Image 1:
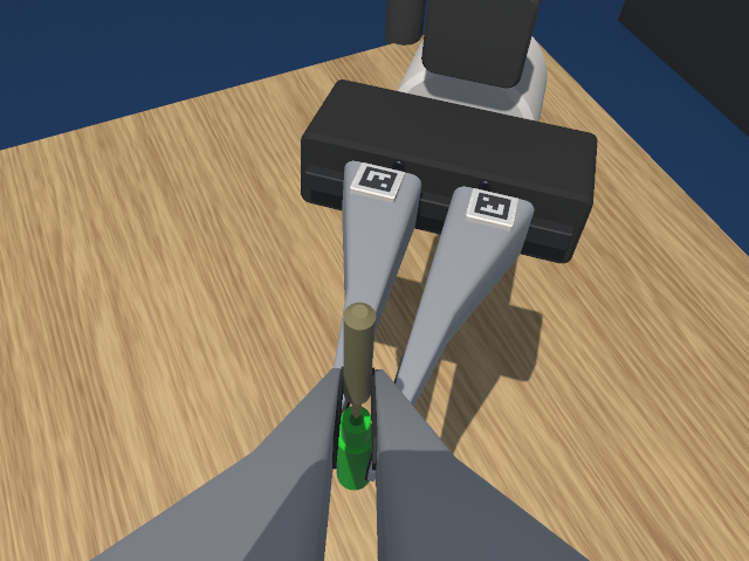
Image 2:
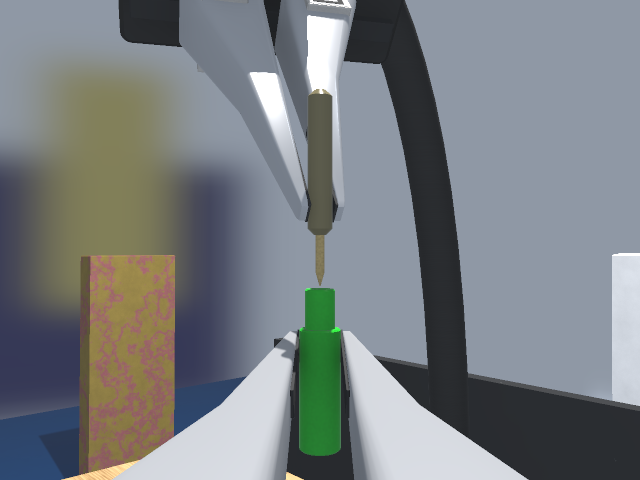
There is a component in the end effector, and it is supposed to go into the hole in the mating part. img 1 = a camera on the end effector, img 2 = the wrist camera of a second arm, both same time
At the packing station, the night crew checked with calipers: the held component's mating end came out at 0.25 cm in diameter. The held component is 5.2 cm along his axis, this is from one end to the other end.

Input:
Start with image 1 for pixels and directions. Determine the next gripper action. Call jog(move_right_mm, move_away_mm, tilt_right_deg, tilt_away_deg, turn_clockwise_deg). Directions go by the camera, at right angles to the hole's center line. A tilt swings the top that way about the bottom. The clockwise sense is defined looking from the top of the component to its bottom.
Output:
jog(0.0, 0.1, 0, 0, 0)
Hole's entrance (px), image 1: [356, 418]
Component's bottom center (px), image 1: [356, 417]
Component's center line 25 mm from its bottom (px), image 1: [357, 373]
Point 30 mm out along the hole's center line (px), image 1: [358, 365]
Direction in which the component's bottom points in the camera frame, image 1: [-0.04, 0.57, 0.82]
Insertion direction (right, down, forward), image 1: [-0.04, 0.57, 0.82]
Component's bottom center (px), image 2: [320, 285]
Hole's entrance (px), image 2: [319, 288]
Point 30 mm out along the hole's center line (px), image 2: [319, 175]
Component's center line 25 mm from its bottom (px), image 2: [320, 191]
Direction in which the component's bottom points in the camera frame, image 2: [0.00, 1.00, -0.01]
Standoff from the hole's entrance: 0.8 mm
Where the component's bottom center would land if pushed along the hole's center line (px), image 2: [320, 288]
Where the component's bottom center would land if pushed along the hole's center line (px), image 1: [356, 419]
